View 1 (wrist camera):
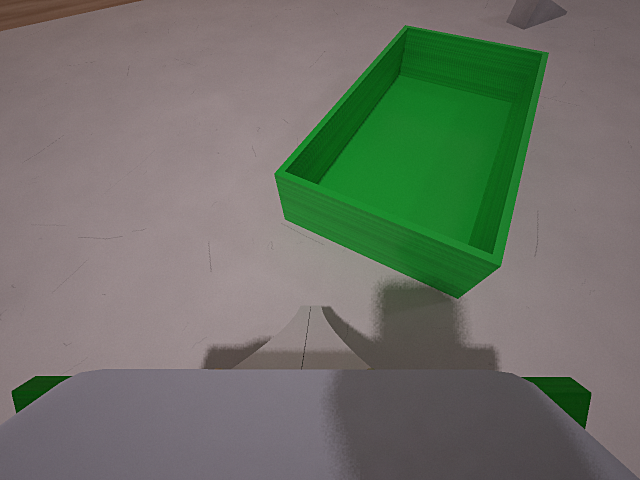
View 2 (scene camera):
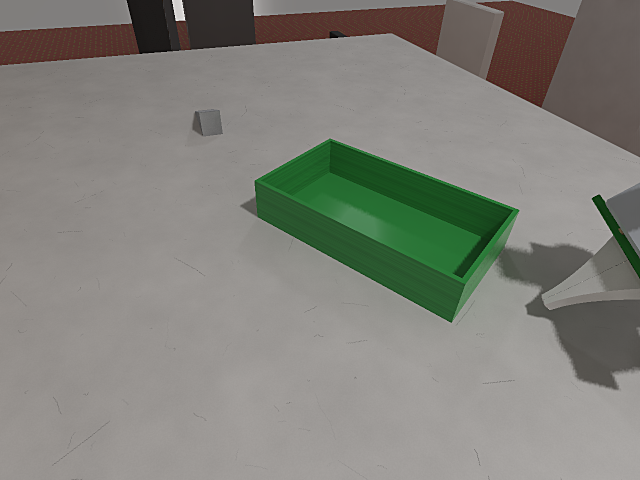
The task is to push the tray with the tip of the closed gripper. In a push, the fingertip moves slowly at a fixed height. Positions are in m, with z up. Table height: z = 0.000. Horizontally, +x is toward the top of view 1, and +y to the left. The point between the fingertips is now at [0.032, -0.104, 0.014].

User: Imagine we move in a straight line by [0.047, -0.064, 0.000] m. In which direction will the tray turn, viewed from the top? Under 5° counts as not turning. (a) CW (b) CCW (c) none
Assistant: b

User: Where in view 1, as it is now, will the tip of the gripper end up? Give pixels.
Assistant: [426, 227]

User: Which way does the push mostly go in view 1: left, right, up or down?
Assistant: right
